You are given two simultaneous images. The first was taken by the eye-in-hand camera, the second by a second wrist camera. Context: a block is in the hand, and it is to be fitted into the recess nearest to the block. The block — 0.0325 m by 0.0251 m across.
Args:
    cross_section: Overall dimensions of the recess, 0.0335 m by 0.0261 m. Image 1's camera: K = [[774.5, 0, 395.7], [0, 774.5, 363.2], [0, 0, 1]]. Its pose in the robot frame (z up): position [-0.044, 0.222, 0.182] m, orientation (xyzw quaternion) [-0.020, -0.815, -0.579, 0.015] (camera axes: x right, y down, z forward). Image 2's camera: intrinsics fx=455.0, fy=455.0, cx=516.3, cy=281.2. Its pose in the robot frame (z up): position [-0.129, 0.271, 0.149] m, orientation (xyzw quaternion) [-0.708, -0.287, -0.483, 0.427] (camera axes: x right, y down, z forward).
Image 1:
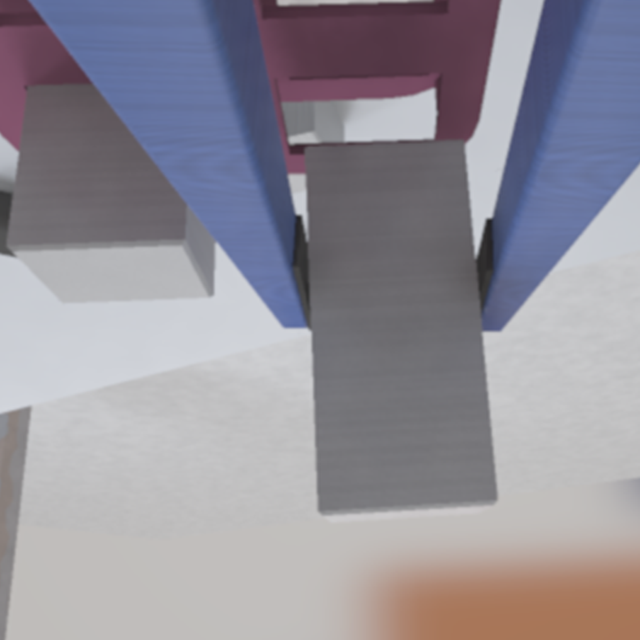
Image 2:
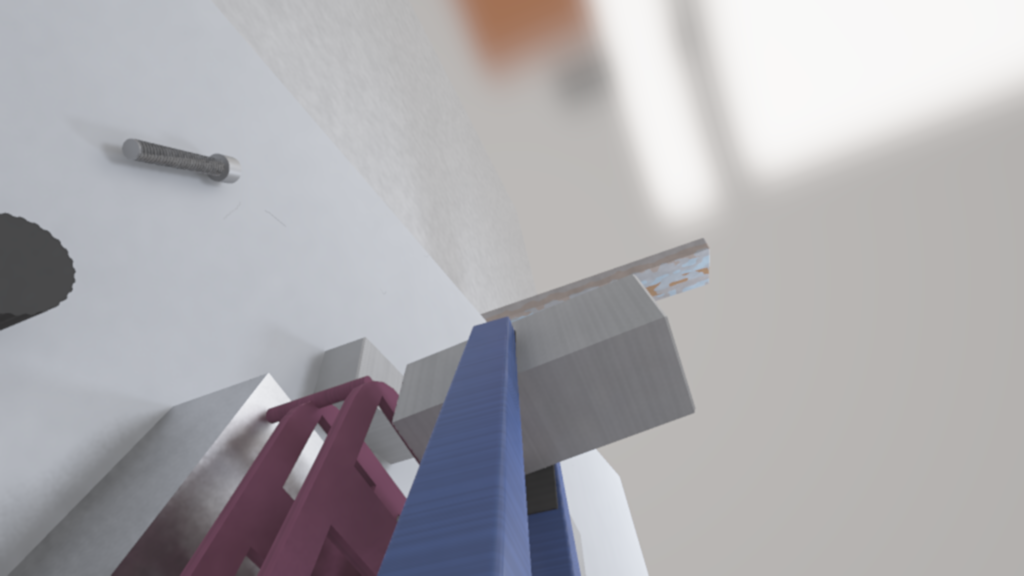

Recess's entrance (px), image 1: (360, 117)
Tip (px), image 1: (384, 171)
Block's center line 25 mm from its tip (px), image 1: (391, 278)
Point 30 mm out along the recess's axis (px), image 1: (365, 241)
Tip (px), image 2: (425, 431)
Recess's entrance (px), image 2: (398, 467)
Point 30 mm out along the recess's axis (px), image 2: (494, 440)
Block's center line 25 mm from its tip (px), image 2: (503, 401)
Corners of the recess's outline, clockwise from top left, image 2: (382, 395), (432, 469), (416, 545), (354, 466)
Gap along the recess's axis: 10 mm
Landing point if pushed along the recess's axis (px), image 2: (395, 440)
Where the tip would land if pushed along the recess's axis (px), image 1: (382, 133)
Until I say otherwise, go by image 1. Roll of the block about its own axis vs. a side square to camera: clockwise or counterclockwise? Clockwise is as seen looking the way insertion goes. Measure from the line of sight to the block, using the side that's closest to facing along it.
Clockwise
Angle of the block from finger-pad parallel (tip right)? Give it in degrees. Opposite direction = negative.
-4
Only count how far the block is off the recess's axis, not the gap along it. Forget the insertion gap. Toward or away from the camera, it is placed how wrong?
Too far away from the camera
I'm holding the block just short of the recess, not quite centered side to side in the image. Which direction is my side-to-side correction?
Leftward.
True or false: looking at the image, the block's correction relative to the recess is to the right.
False
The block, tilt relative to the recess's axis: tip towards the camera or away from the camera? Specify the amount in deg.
5° towards
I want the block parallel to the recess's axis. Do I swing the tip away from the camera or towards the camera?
Away
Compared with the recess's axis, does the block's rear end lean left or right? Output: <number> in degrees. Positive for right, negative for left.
1
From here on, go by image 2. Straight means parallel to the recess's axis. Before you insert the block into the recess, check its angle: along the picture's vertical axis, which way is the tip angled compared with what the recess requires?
Down
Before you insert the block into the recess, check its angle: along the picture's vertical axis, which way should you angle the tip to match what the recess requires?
Up
